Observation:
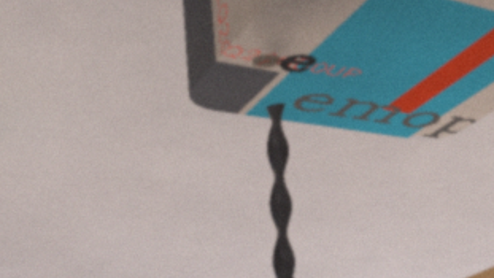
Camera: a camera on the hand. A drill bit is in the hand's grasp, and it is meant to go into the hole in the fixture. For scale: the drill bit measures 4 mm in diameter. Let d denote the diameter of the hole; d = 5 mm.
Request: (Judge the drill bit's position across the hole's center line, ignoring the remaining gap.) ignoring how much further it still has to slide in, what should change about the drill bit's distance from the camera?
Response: make it closer
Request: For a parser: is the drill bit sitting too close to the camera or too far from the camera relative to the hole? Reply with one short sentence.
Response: It is too far from the camera.
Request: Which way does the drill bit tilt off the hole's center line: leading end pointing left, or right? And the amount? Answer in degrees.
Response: Right, 2°
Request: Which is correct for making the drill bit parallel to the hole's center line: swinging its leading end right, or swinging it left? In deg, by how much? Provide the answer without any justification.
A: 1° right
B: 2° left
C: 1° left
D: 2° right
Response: B
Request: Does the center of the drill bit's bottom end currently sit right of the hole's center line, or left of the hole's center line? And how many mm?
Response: Right, 0.9 mm
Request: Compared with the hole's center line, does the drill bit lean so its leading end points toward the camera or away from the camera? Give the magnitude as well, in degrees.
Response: Toward, 6°
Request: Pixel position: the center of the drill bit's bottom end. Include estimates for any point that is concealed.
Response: x=275, y=105
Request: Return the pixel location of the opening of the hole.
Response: x=266, y=61
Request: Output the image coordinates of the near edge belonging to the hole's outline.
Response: x=266, y=55
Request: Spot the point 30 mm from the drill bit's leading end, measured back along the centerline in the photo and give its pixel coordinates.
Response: x=284, y=270
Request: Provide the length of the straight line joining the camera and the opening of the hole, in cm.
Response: 15.7 cm
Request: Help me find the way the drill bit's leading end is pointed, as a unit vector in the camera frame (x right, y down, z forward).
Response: [-0.07, -0.99, 0.14]
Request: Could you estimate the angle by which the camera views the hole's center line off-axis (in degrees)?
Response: 63°
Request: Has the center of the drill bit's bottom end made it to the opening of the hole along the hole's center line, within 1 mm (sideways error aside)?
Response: No
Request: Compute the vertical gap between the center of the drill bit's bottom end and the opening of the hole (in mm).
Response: 7.6 mm
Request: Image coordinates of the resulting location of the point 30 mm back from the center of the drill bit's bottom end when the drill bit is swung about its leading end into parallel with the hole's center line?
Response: x=290, y=267
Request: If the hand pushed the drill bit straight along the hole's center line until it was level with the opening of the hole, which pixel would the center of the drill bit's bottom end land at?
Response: x=272, y=67
